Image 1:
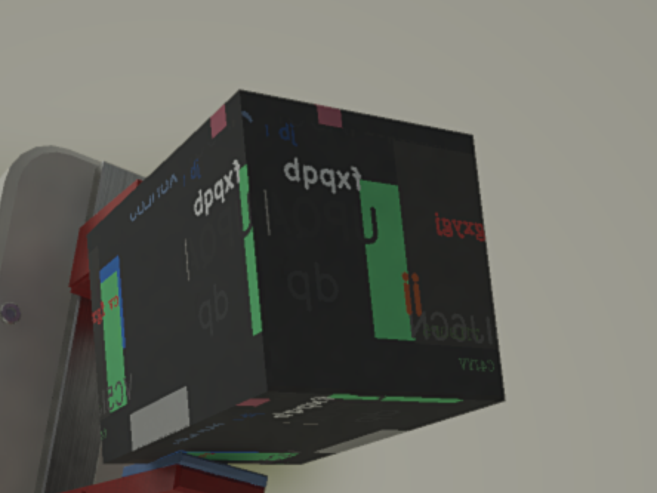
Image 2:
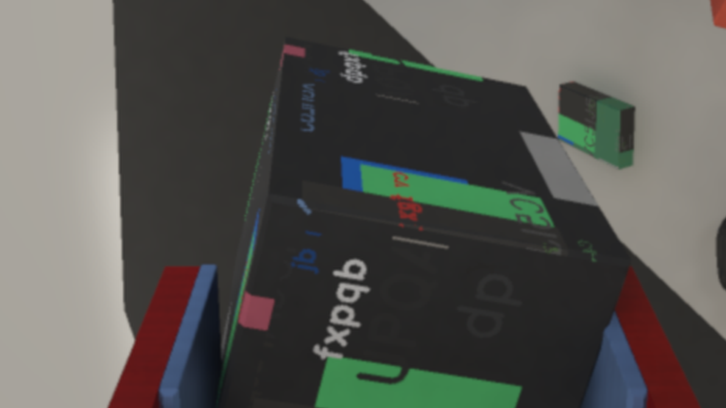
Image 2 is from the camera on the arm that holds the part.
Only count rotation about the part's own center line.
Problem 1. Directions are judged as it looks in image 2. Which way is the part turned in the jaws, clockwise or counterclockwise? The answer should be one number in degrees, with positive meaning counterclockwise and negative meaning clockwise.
-14
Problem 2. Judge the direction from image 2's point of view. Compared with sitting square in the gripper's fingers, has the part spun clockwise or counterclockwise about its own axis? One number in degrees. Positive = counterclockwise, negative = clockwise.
-14
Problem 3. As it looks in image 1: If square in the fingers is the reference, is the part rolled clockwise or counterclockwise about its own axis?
counterclockwise
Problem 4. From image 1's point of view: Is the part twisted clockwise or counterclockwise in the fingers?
counterclockwise
